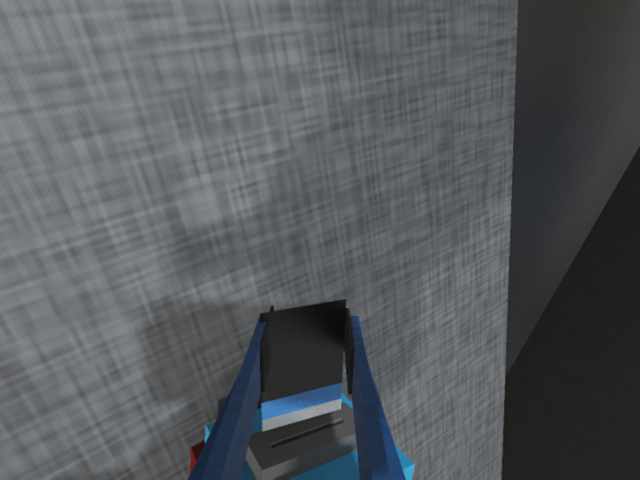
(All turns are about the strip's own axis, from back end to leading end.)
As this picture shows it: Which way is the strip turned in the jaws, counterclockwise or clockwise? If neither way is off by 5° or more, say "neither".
counterclockwise
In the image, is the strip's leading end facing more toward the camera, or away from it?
away
